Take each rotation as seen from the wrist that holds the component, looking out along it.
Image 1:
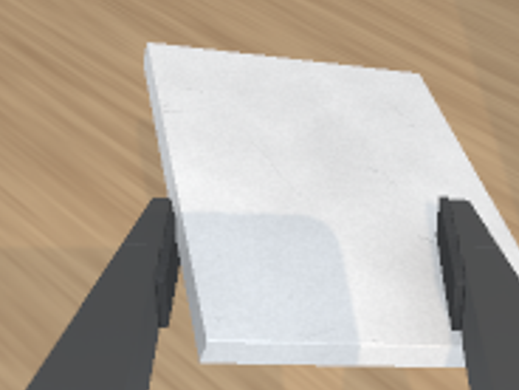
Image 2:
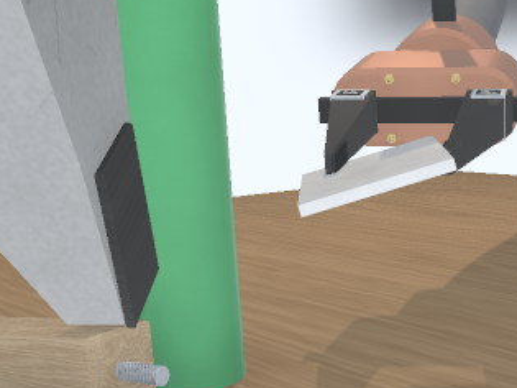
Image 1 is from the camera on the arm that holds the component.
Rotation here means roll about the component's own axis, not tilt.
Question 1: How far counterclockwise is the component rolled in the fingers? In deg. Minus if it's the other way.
-15
